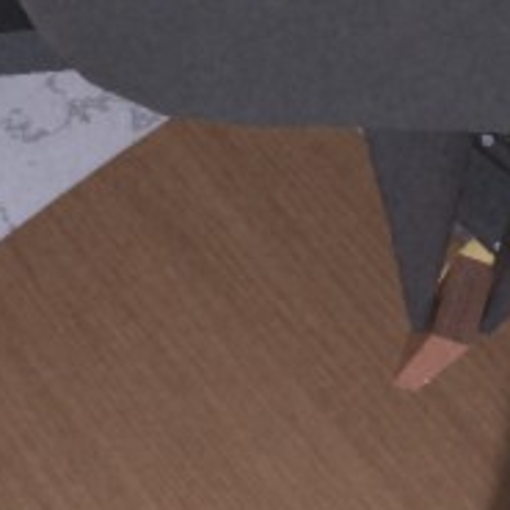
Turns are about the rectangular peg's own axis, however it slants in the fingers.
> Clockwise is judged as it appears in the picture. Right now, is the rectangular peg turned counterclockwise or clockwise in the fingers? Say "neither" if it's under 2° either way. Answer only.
clockwise

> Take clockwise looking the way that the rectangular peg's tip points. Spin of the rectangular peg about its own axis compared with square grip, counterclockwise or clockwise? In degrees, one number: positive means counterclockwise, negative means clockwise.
-16.2
